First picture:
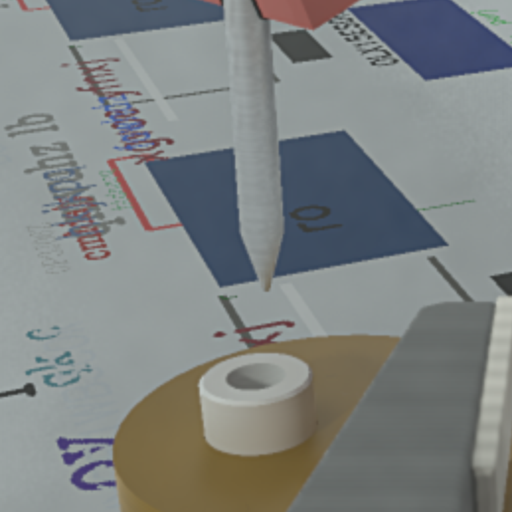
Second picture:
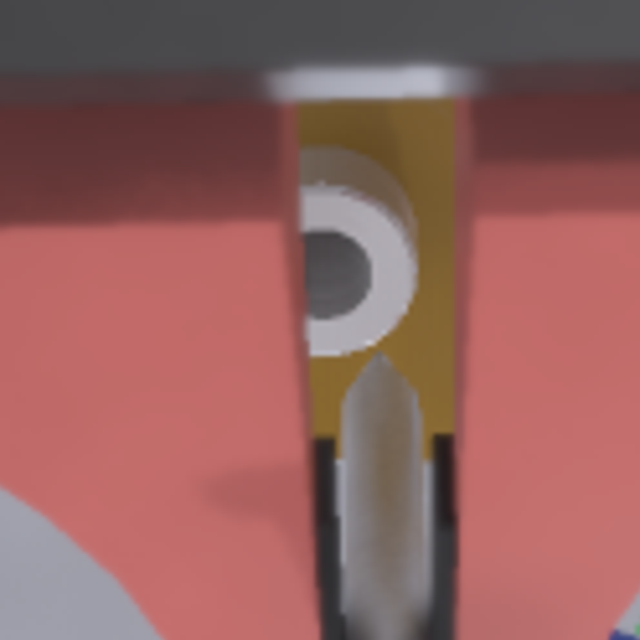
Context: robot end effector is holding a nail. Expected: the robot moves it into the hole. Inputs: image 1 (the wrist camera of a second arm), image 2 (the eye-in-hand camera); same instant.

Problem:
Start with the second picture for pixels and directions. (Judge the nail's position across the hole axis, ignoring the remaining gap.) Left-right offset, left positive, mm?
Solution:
-3.7 mm

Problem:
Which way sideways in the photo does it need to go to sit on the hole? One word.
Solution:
left

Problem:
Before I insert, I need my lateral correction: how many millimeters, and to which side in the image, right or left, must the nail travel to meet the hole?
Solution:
3.7 mm, left

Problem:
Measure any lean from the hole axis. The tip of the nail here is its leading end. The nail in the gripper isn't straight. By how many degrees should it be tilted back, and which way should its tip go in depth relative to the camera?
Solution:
2.0°, tip toward the camera

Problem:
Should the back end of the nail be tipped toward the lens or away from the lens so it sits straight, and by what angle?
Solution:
Away from the lens, 2.0°
